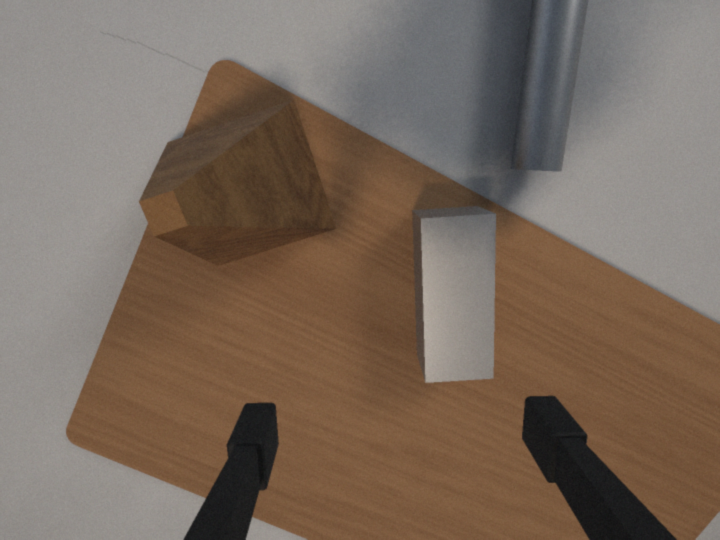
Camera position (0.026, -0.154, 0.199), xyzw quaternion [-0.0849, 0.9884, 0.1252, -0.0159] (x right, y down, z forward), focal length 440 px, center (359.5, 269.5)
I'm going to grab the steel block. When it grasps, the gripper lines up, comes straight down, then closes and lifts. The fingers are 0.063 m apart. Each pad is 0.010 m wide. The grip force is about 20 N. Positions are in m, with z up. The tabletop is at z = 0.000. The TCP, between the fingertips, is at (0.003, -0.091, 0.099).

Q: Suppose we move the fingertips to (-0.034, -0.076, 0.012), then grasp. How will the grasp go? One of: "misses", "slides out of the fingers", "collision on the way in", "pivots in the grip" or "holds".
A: holds

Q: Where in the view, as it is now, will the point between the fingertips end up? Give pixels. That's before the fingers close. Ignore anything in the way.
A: (454, 350)

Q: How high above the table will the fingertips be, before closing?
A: 0.012 m
